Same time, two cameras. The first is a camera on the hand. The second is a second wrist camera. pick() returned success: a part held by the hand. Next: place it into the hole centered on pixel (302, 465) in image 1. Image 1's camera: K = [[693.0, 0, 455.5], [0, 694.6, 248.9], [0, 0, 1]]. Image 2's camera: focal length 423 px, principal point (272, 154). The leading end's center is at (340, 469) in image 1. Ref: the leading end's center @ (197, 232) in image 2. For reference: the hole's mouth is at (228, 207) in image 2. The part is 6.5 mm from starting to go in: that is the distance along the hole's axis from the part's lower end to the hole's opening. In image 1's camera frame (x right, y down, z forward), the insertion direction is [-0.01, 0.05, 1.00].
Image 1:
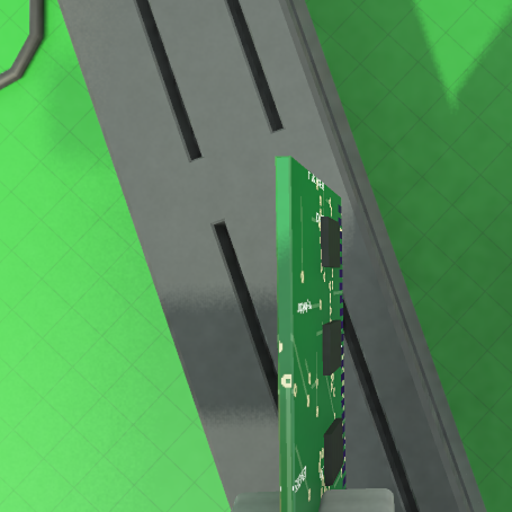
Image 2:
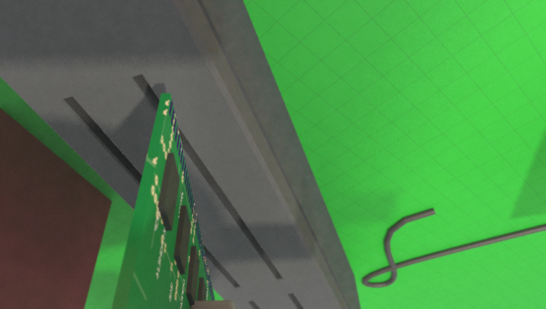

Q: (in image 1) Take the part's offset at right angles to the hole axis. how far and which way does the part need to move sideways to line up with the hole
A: 7.4 mm left
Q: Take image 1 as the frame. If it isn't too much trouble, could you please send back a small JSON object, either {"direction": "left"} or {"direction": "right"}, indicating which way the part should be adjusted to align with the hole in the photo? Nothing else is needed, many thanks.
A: {"direction": "left"}
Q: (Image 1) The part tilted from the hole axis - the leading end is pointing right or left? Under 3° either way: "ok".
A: ok
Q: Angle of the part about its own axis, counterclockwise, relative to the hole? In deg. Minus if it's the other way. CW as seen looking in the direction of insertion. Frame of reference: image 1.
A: -19
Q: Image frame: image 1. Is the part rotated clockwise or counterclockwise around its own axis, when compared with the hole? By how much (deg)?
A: Clockwise, 19°
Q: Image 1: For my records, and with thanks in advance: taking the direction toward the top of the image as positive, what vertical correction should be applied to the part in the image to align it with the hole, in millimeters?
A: -1.0 mm
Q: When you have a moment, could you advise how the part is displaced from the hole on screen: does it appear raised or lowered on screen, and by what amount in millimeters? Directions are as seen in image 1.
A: Raised, 1.0 mm
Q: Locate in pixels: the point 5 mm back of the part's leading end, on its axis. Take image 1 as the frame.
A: (336, 478)
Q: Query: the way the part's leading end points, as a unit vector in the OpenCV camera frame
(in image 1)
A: [-0.03, 0.04, 1.00]
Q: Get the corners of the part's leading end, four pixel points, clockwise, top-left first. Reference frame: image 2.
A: (163, 102), (172, 101), (216, 304), (211, 304)
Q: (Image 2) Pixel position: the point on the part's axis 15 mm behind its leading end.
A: (191, 291)
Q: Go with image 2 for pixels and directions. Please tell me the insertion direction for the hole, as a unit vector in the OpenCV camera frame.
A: [-0.05, -0.73, 0.68]
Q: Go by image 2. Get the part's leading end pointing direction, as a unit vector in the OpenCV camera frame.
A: [-0.04, -0.73, 0.68]
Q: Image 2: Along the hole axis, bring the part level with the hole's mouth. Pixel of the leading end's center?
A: (199, 210)
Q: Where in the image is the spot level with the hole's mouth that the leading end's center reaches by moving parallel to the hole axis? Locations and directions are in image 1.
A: (346, 459)
